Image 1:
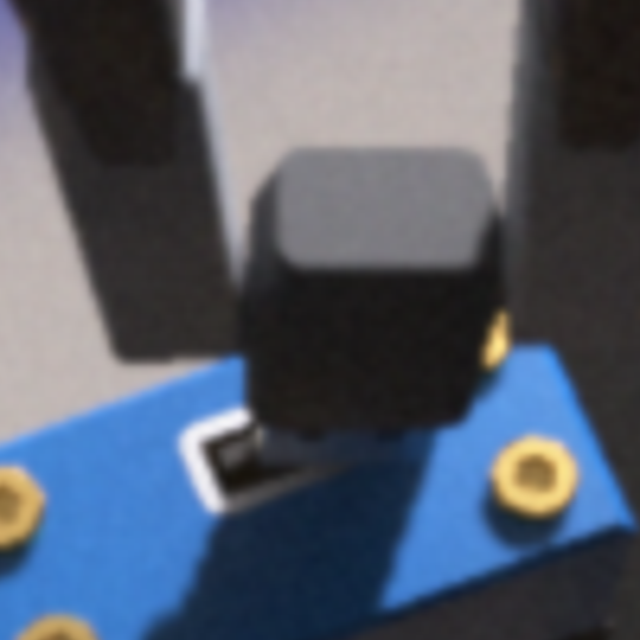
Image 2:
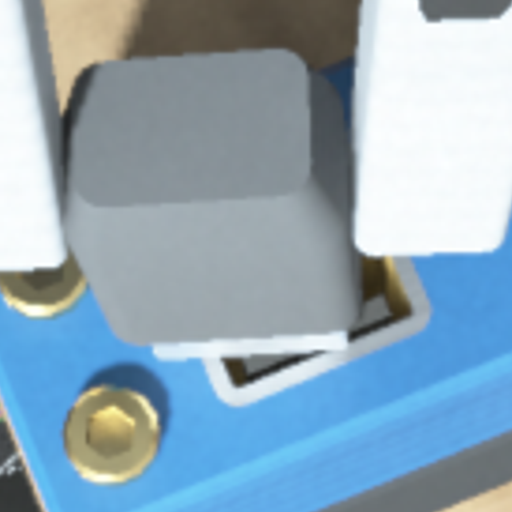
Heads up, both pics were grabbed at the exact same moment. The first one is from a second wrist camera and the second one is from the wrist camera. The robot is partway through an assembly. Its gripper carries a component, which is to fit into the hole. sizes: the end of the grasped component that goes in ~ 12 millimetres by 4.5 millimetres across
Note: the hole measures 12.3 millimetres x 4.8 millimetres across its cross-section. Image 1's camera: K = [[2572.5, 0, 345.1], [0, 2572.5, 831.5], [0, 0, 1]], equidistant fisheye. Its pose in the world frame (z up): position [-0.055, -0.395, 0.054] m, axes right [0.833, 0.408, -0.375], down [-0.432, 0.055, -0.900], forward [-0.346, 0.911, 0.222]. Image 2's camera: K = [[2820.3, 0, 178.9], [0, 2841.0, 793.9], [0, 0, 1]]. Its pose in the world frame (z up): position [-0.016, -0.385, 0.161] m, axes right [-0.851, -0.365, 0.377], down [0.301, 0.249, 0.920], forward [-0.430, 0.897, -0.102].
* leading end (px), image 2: [251, 320]
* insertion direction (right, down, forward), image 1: [-0.01, 0.24, 0.97]
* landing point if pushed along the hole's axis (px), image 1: [344, 438]
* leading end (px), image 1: [344, 435]
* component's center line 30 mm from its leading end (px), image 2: [201, 162]
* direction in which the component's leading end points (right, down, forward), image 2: [0.11, 0.11, 0.99]
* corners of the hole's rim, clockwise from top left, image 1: [195, 441], [360, 381], [386, 439], [220, 500]
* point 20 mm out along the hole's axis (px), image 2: [306, 226]
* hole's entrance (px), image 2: [310, 318]
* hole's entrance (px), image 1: [290, 440]
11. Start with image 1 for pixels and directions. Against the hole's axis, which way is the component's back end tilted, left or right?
right
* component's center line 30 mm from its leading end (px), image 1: [377, 246]
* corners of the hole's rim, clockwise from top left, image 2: [205, 321], [386, 245], [415, 315], [234, 391]
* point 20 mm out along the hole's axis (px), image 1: [287, 315]
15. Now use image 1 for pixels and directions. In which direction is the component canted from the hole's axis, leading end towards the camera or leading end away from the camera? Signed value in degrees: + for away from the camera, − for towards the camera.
1
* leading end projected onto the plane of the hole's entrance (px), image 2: [251, 322]
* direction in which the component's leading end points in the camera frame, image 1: [-0.07, 0.22, 0.97]
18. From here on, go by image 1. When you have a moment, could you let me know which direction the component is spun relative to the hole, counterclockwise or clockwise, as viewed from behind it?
Clockwise
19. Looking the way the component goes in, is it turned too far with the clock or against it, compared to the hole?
With it
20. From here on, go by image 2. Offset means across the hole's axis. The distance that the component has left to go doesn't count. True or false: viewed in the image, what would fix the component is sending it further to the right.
True
